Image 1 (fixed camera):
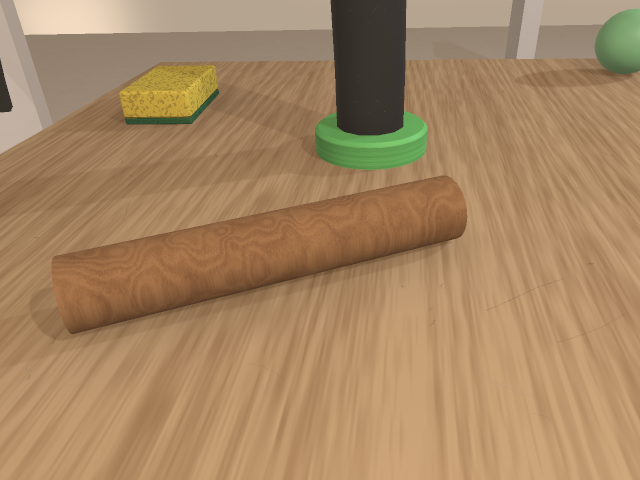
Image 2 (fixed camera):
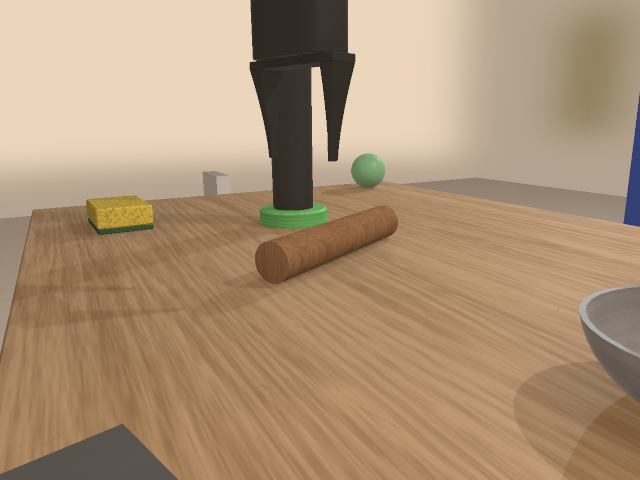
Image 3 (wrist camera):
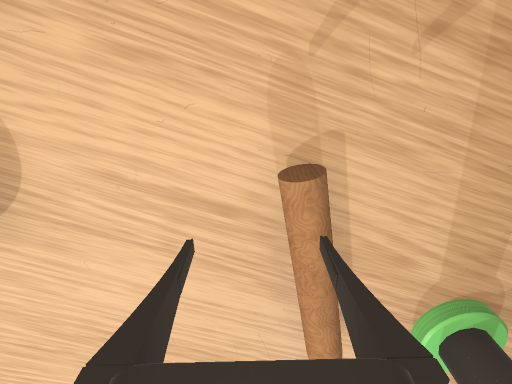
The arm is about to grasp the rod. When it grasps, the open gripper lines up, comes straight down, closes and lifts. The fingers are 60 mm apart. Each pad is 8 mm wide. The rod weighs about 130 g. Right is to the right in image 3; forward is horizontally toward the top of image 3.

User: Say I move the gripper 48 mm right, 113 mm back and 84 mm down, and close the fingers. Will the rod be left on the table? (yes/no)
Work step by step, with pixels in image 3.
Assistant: Open fingertips: (275, 294) and (340, 292)
Their height above the table: 21 mm
Way in: clear.
The fingers overlap it by 16 mm from their tips.
Width at the pads: 36 mm
Once gripped, the pads press on it about 10° from head-on.
Weight: about 130 g
Center of mass: (314, 276), 18 mm horizontally from the middle of where it's gripped
The pads can hold that.
Answer: no
